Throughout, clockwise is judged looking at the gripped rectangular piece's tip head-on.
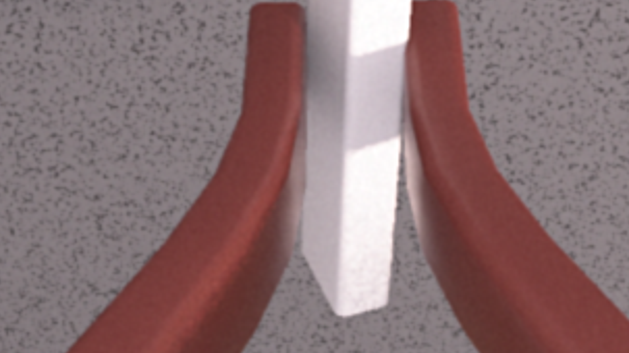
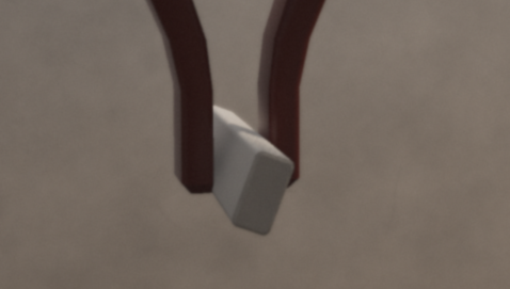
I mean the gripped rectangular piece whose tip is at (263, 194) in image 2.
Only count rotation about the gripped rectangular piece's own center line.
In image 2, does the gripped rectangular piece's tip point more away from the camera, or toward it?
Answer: toward
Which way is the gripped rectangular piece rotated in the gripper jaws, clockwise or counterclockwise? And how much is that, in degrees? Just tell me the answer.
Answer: clockwise, 22 deg
